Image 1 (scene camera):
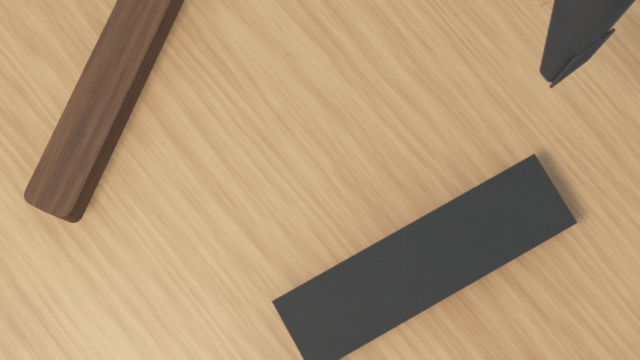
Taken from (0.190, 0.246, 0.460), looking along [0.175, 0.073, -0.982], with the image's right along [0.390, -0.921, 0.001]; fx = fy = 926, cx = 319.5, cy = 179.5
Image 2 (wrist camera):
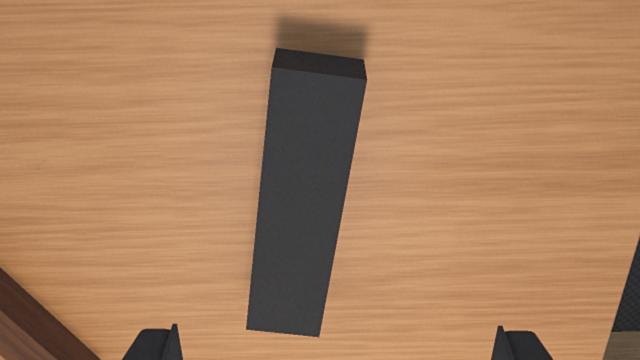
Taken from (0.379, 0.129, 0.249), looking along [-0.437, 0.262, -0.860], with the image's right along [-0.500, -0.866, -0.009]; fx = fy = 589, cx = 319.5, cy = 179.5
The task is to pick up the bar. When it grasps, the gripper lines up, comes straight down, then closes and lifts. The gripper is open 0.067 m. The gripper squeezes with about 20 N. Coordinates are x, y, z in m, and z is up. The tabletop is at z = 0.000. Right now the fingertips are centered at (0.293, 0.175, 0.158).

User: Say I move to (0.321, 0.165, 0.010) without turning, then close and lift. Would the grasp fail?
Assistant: Yes.
